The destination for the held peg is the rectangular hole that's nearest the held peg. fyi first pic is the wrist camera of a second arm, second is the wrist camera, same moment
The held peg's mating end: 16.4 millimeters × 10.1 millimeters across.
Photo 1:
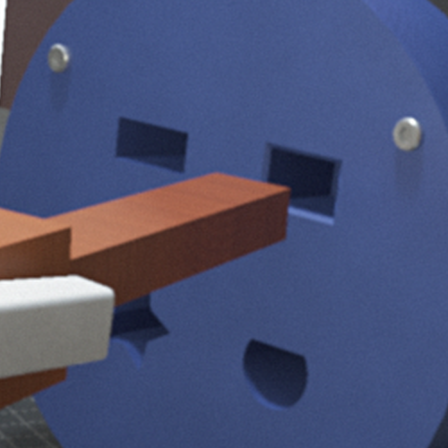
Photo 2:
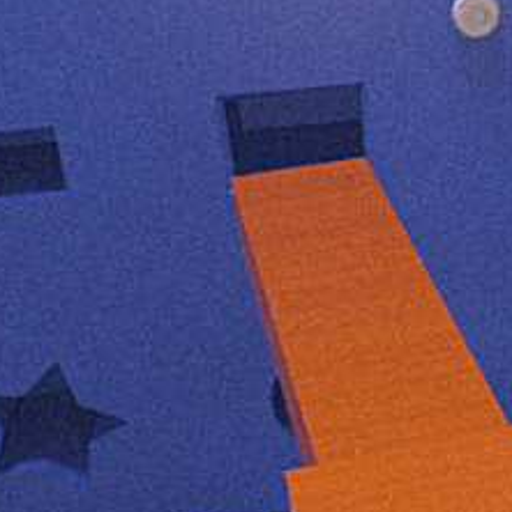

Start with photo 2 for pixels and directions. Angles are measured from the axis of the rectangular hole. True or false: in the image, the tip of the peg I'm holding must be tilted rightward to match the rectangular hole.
True
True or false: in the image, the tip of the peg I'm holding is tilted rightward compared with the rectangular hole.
False
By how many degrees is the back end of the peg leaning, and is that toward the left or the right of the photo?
9°, toward the right.
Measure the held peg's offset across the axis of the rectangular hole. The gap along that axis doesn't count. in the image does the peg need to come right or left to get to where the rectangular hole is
left
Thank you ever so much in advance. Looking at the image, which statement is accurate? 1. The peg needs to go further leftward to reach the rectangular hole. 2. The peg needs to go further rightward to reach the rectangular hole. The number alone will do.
1
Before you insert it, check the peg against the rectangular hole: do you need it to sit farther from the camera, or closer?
Closer
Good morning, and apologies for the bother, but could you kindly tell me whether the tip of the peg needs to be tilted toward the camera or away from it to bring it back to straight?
Away
